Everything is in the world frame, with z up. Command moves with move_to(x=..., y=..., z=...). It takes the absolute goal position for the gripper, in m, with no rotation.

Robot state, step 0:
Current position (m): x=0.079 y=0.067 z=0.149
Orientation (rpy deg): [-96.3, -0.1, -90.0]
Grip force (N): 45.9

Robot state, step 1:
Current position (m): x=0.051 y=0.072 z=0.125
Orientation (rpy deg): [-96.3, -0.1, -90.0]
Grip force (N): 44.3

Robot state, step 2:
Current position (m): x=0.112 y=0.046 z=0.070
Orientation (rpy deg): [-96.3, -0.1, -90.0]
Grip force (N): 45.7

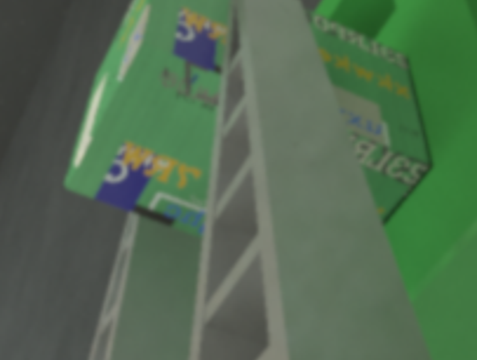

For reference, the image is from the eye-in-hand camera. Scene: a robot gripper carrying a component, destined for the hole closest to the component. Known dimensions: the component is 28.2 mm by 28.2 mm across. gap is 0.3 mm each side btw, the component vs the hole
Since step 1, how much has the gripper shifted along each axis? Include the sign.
x=0.061 y=-0.026 z=-0.055

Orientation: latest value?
[-96.3, -0.1, -90.0]

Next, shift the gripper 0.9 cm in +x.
move_to(x=0.121, y=0.046, z=0.070)
